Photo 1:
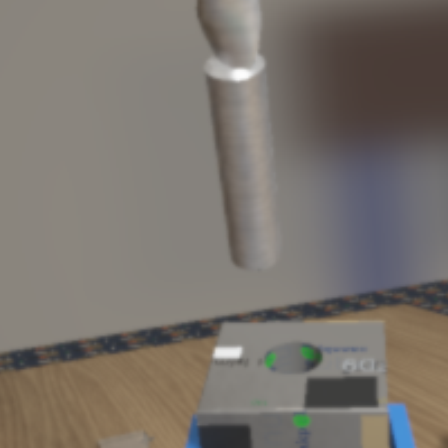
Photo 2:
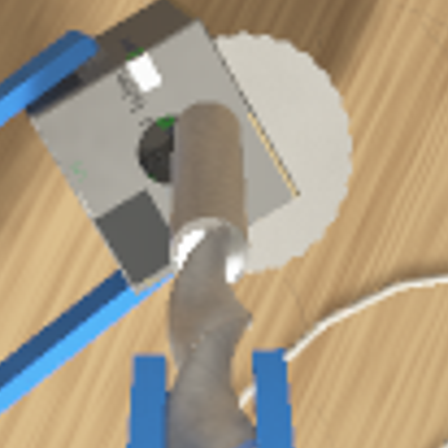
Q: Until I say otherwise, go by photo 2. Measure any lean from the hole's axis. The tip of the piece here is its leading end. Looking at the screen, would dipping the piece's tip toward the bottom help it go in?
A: Yes
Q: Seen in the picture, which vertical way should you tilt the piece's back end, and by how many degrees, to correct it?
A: Up, 8°
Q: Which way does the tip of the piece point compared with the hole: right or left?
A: Right
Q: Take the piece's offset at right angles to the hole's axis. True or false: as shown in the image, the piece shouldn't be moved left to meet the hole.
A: False
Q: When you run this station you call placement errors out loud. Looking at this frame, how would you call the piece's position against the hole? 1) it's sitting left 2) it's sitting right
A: 2
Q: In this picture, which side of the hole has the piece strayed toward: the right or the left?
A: It has strayed toward the right.
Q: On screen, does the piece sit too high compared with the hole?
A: Yes
